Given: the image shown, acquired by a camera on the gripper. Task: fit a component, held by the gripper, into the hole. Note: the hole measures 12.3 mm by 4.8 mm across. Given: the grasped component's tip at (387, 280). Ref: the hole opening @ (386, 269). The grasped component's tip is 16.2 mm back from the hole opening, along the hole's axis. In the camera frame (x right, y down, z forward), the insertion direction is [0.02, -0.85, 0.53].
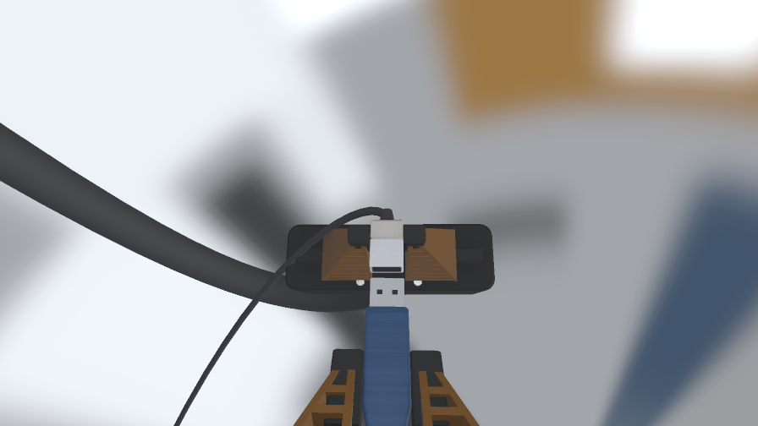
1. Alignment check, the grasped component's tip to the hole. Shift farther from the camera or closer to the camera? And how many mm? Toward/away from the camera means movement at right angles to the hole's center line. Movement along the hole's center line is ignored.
Farther, 26 mm
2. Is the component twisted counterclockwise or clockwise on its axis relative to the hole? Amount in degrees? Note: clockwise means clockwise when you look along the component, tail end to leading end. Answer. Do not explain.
Clockwise, 2 degrees
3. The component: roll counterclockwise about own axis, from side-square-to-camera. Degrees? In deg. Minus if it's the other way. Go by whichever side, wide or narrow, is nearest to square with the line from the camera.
-1
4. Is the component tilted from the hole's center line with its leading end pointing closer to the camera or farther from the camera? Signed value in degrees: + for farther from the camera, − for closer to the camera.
7
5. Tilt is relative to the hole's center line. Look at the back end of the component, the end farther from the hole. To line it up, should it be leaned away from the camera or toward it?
Away
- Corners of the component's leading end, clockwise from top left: (370, 277), (404, 277), (403, 284), (370, 283)
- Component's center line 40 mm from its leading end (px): (386, 399)
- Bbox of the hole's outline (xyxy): [372, 267, 400, 271]
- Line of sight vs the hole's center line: 66 degrees
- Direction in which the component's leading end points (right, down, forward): [0.02, -0.78, 0.63]
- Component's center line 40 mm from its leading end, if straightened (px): (386, 402)
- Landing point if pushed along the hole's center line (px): (387, 240)
